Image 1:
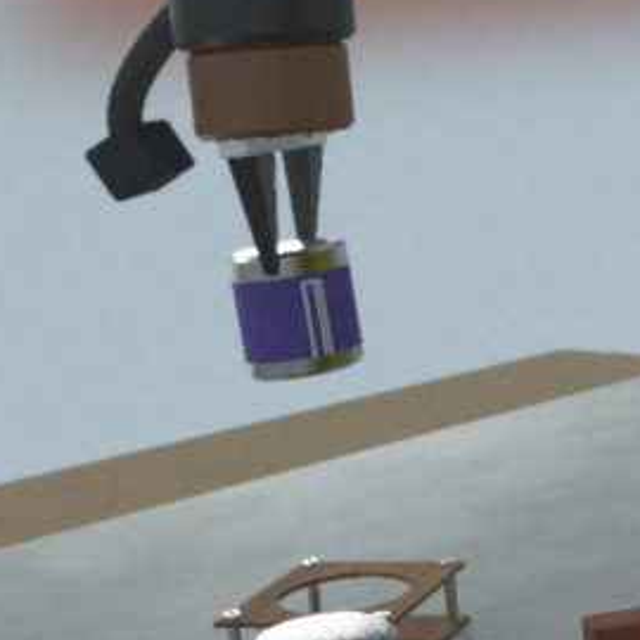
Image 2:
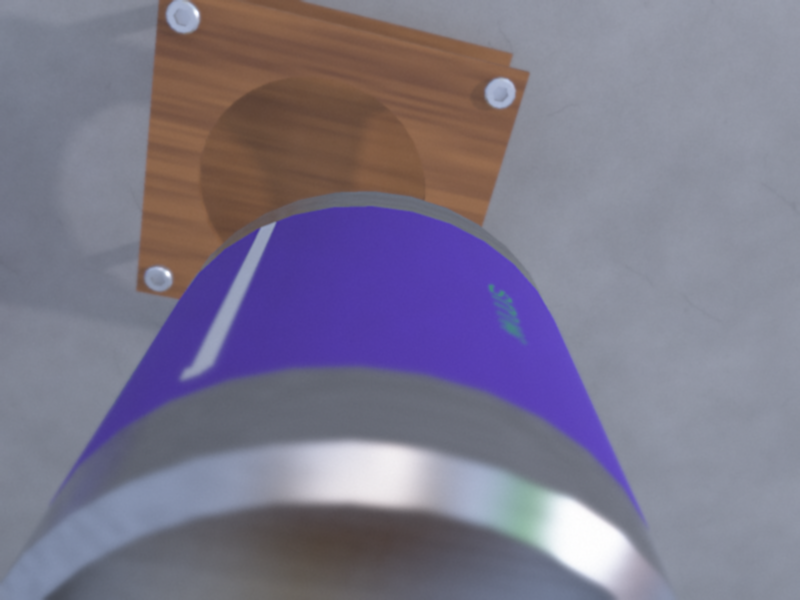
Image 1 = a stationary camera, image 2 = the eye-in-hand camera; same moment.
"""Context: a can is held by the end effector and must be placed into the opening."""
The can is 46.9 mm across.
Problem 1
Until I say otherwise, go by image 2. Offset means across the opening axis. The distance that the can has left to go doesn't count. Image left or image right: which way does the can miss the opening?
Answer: Image right
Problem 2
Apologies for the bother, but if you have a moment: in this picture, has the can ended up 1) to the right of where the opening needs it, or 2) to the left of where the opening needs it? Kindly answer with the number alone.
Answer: 1
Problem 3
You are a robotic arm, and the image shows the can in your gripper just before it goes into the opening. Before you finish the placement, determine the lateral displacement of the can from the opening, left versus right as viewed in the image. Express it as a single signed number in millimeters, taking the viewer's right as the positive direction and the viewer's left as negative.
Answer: +12.5 mm
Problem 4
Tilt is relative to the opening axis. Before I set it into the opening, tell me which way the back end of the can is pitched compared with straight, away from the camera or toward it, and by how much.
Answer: Toward the camera by 3°
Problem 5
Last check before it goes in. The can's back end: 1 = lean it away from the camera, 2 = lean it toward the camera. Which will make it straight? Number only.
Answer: 1
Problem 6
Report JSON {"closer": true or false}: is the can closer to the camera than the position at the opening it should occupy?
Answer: {"closer": true}
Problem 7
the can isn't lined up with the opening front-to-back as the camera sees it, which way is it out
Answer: forward, toward the camera
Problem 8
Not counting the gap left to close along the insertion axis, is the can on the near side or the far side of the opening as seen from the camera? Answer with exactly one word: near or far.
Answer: near
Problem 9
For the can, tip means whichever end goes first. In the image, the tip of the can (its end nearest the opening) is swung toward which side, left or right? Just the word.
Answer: right
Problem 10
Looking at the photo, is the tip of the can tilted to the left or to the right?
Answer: To the right.
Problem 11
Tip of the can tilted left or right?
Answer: Right
